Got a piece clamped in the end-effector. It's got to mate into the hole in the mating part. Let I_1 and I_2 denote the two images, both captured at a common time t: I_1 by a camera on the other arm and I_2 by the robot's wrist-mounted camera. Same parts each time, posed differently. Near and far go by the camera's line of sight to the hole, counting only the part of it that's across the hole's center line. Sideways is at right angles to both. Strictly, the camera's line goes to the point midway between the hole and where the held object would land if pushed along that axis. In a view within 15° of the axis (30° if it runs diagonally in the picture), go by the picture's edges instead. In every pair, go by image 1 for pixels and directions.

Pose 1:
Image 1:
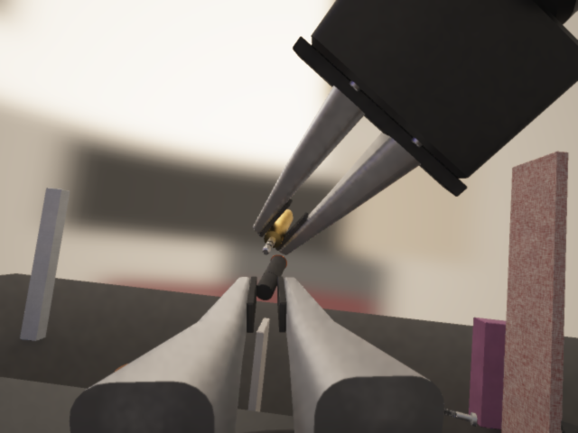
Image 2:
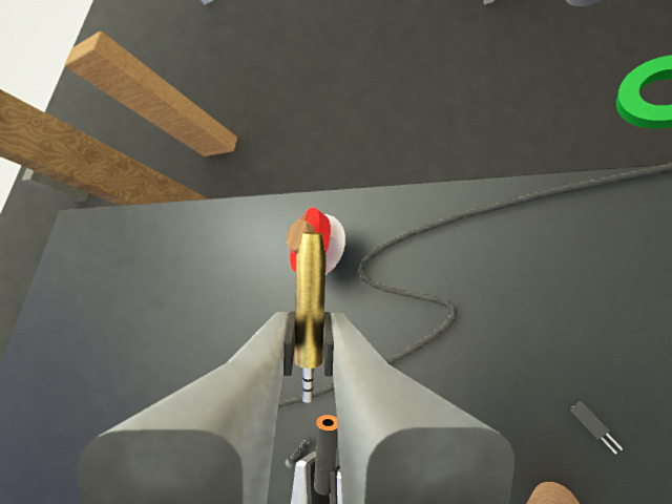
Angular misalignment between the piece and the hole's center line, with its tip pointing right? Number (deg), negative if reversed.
1
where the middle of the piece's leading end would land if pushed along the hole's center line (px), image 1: (262, 257)

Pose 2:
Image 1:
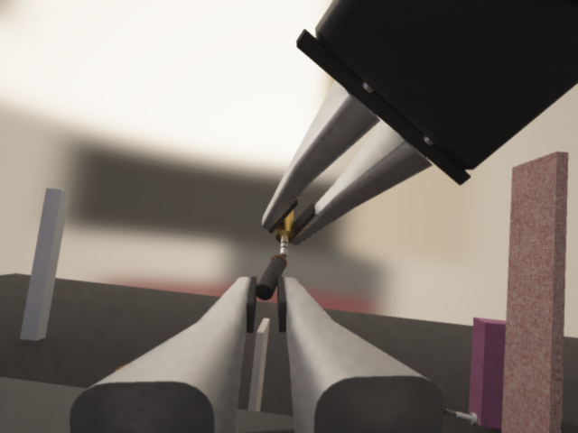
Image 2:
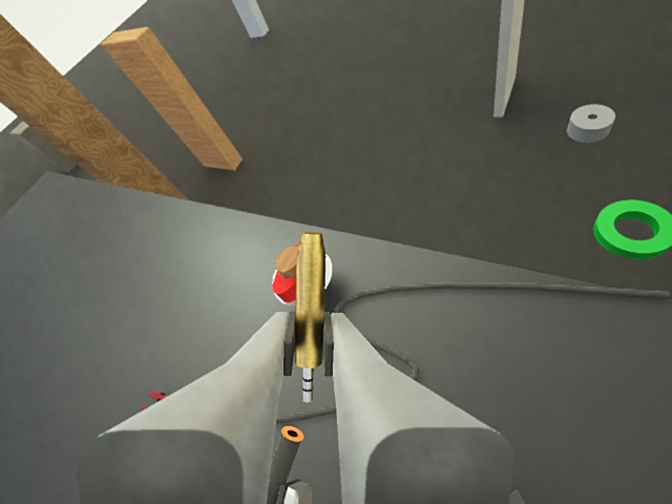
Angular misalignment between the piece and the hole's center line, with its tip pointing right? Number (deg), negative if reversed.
16
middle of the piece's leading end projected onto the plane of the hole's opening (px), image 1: (278, 266)

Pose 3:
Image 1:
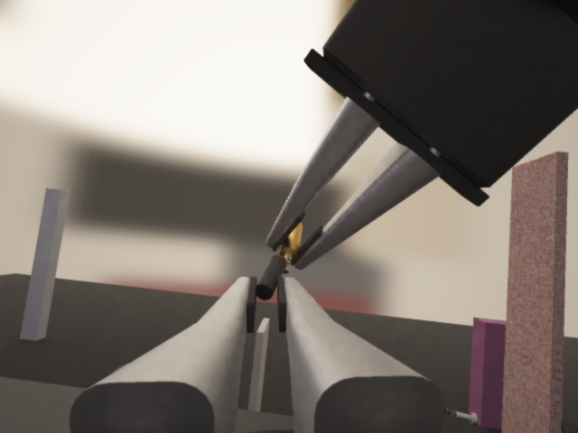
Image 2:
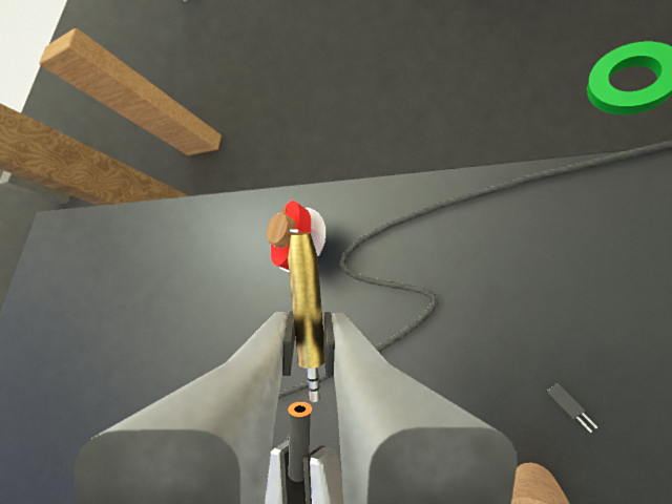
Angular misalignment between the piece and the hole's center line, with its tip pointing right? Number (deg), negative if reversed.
6
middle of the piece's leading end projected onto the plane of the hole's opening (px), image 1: (284, 273)

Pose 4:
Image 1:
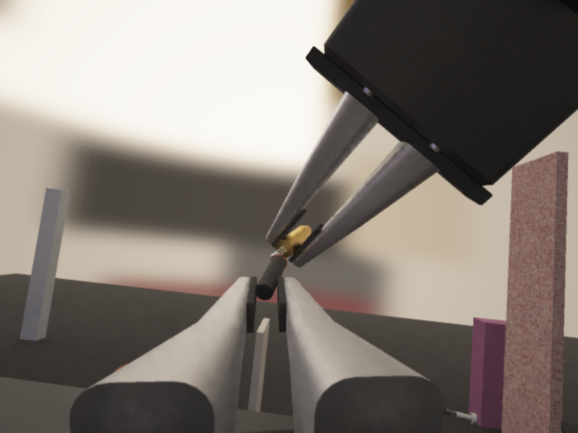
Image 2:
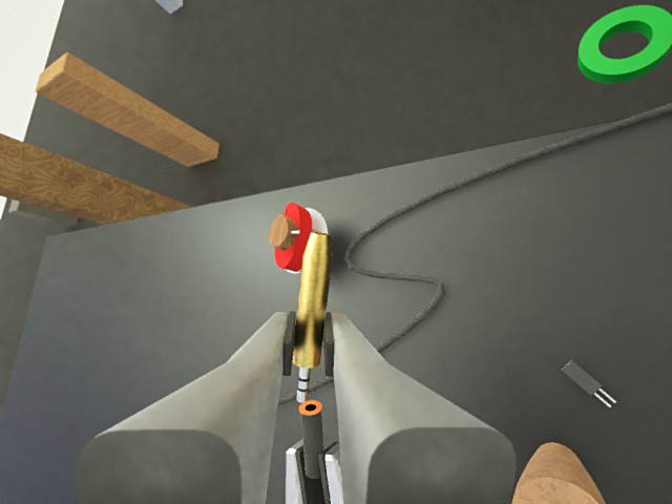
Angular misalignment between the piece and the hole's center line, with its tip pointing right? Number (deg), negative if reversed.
-10
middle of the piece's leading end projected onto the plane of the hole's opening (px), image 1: (272, 260)

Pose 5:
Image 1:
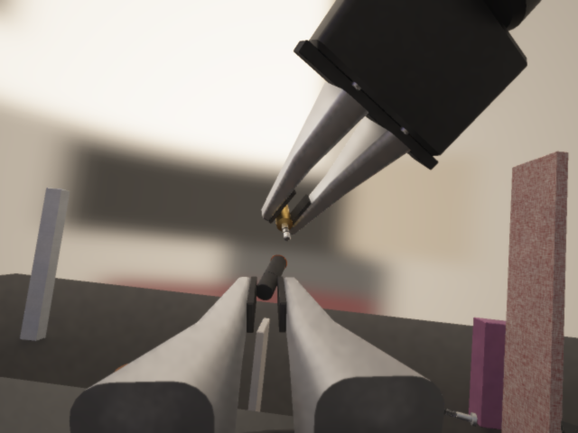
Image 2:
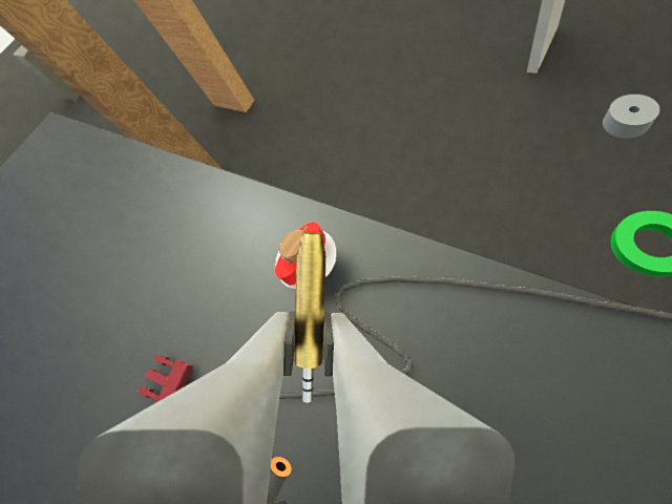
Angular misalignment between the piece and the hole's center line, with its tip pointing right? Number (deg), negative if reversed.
21
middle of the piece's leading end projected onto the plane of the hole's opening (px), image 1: (275, 261)

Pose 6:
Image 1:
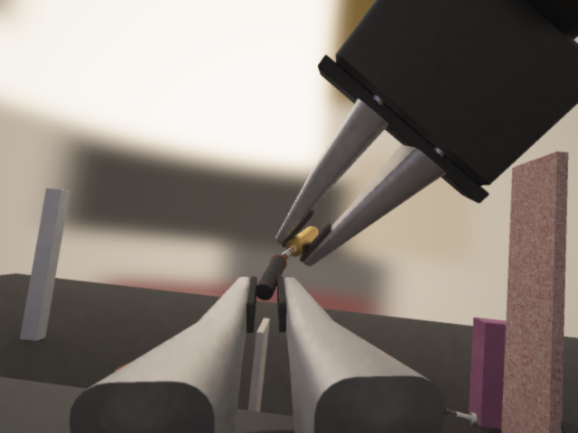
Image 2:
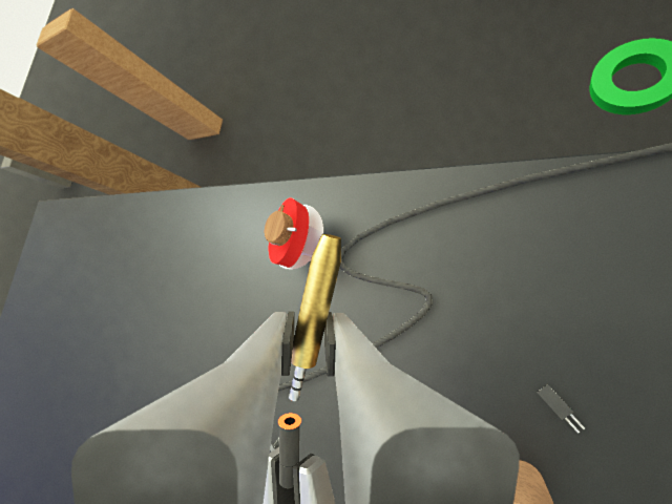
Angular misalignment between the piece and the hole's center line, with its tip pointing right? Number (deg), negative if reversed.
-10
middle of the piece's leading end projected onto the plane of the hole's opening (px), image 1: (281, 264)
